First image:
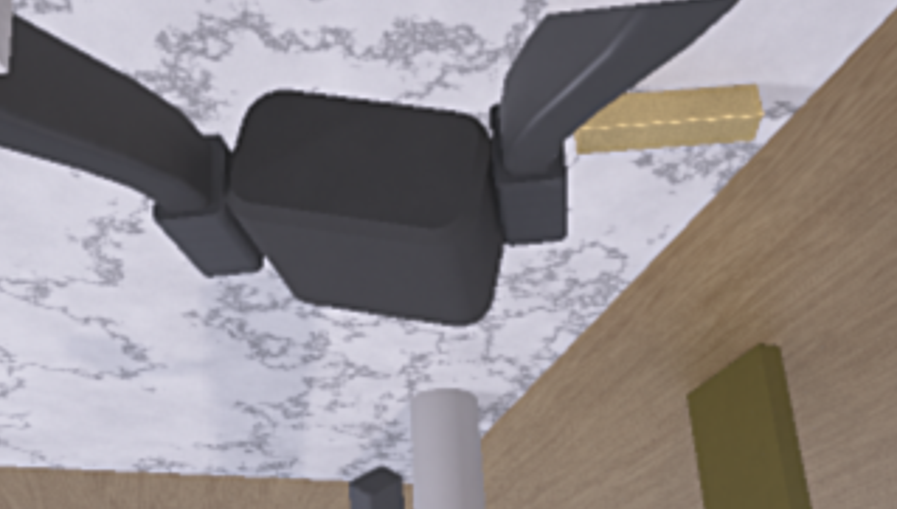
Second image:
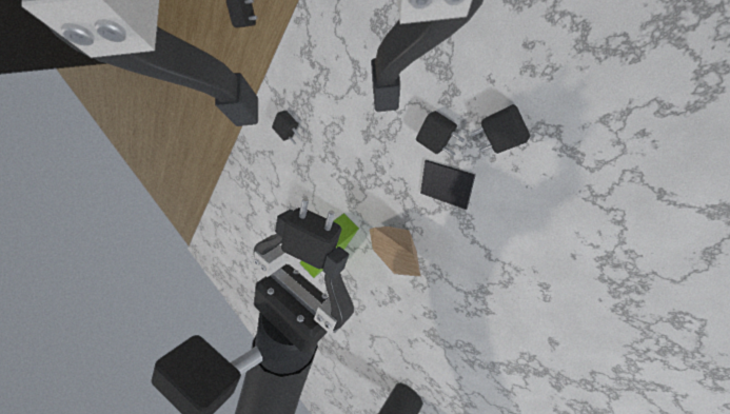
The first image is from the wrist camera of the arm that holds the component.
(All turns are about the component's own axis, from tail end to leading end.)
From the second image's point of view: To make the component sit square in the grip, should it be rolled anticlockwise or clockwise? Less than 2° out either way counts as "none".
Clockwise

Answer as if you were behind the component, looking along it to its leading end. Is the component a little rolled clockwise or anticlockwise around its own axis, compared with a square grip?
Clockwise
